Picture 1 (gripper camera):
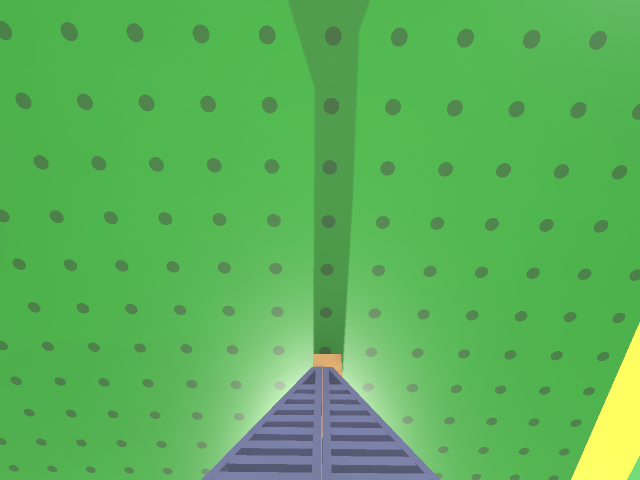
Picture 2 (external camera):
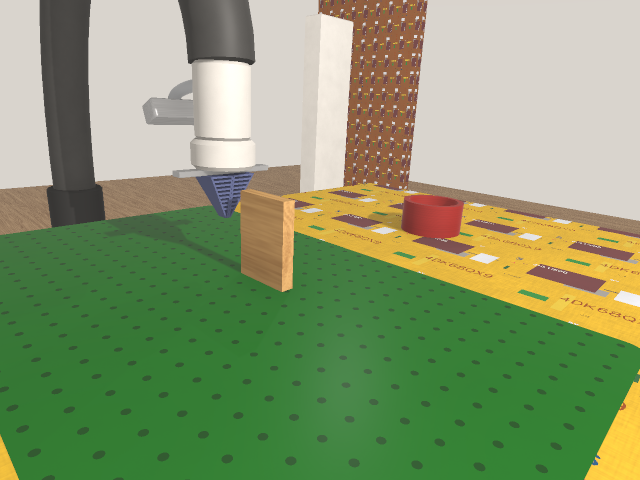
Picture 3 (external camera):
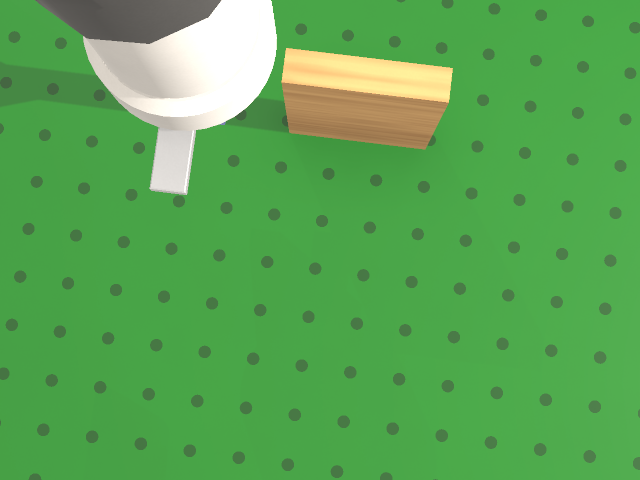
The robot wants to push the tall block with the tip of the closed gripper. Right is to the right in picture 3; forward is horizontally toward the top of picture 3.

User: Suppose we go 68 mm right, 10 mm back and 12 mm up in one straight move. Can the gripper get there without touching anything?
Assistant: No
